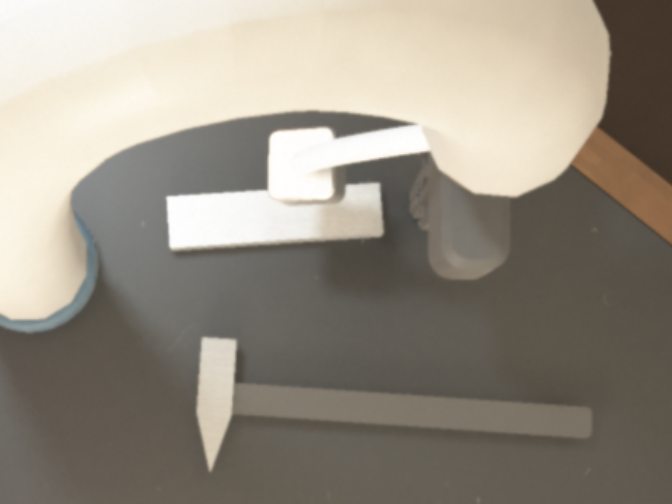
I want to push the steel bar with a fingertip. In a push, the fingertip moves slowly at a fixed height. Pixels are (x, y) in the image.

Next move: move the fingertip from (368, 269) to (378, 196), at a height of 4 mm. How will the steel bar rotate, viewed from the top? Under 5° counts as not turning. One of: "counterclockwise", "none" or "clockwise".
counterclockwise
